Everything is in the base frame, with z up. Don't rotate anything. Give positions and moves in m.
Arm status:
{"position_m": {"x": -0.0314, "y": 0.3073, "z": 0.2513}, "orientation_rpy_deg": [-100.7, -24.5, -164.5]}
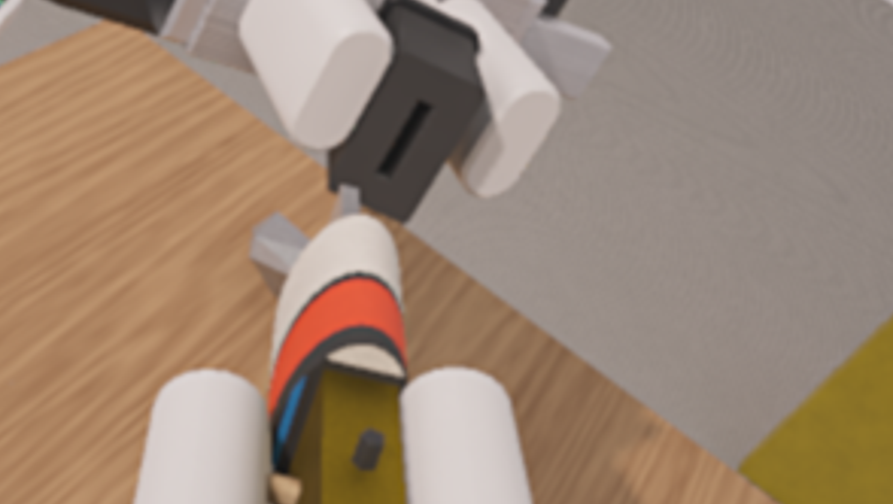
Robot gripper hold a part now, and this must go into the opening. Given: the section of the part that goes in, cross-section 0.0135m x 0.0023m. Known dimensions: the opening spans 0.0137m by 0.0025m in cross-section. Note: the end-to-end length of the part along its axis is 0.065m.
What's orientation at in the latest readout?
[-100.7, -24.5, -164.5]
